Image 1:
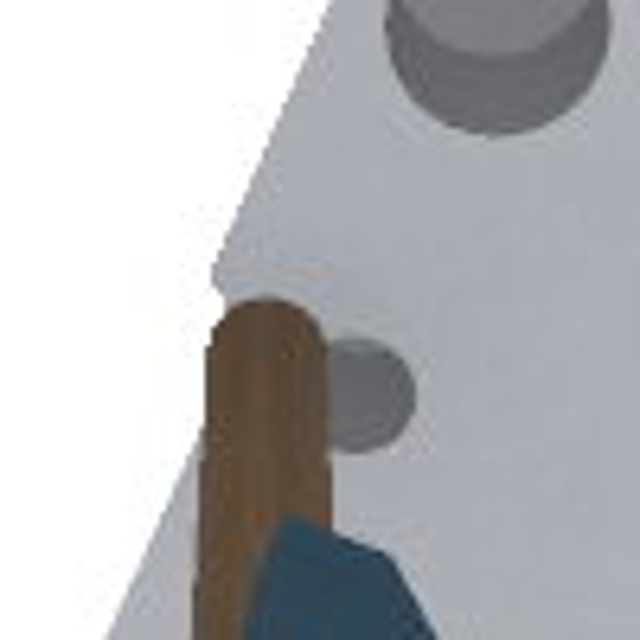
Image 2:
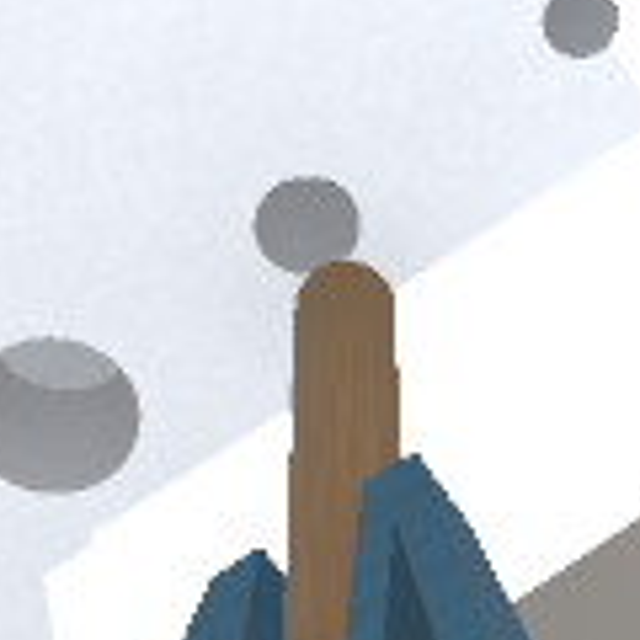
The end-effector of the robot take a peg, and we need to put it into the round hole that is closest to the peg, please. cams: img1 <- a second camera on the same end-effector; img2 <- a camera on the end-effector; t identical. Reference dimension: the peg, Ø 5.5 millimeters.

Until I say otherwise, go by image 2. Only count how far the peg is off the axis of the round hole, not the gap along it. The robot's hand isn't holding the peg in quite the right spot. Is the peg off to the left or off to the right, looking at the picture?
It's off to the right.
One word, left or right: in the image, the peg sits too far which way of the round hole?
right
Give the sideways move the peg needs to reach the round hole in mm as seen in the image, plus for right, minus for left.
-2 mm
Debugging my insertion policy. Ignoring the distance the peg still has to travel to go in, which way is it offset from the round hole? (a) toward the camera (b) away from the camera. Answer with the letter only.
b
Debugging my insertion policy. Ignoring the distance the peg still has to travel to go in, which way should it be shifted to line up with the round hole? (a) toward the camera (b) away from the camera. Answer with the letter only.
a
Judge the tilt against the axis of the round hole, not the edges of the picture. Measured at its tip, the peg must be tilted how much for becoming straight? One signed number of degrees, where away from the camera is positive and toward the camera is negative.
-3°
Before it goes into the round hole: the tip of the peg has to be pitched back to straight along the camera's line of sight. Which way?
Toward the lens
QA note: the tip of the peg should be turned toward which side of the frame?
Left
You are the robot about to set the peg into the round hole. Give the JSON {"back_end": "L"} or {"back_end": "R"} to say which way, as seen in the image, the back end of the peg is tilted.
{"back_end": "L"}
